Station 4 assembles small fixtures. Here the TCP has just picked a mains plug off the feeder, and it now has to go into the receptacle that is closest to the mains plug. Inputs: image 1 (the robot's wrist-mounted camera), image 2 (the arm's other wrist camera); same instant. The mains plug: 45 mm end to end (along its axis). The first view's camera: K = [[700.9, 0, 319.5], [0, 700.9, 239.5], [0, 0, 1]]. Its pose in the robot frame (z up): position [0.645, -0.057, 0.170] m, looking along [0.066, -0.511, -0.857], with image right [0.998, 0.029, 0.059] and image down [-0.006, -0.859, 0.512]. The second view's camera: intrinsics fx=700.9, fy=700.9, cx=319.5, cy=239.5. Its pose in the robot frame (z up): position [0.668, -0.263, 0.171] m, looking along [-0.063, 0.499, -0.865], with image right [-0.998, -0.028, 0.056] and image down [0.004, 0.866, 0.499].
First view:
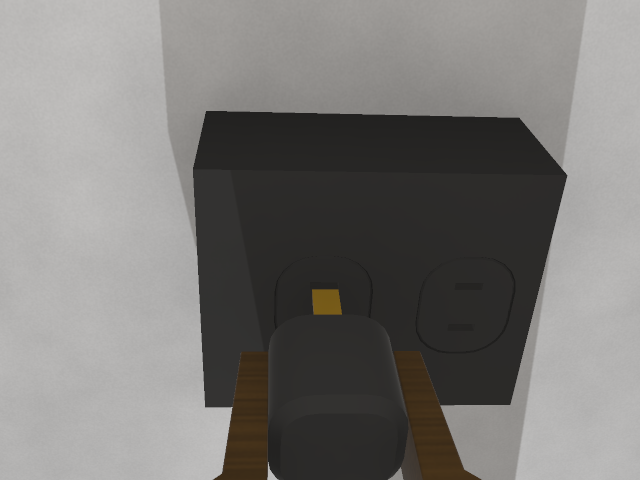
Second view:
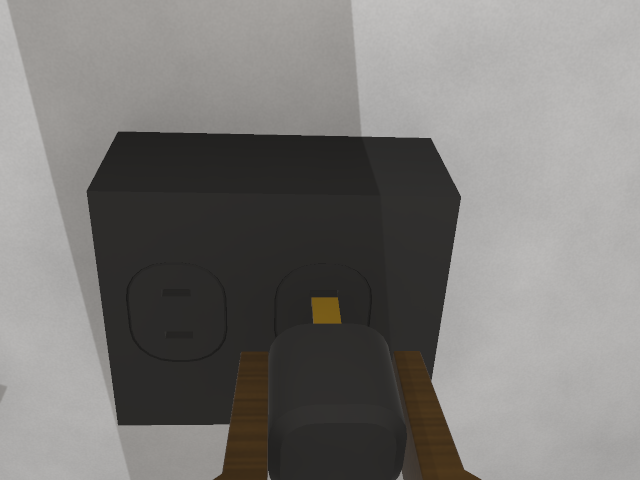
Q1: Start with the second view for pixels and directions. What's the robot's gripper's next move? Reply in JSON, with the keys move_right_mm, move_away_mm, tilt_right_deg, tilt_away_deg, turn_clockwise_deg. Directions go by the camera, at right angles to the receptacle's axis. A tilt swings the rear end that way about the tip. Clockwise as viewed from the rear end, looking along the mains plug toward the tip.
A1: {"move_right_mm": 0.0, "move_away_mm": 0.0, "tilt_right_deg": 0, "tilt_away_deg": 0, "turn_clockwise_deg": 0}
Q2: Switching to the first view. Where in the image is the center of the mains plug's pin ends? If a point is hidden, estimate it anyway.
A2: (323, 312)
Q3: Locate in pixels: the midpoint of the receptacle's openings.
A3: (323, 307)
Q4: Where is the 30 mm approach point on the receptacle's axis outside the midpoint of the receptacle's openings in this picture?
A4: (332, 391)
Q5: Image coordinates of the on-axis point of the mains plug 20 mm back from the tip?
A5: (329, 366)
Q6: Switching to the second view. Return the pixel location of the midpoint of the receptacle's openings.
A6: (322, 314)
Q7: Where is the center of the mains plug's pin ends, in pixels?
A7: (323, 320)
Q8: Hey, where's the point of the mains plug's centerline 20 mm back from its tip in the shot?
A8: (328, 375)
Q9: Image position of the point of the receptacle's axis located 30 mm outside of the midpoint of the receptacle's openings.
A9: (331, 398)
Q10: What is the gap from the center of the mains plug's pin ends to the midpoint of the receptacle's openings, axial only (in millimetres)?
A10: 2.3
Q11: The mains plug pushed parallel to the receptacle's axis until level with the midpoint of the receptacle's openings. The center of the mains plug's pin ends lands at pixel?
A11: (322, 314)
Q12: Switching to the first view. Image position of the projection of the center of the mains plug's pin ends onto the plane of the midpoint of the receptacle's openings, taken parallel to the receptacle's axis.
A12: (323, 307)
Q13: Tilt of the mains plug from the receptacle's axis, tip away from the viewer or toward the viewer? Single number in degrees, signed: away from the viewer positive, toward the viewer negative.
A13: 0
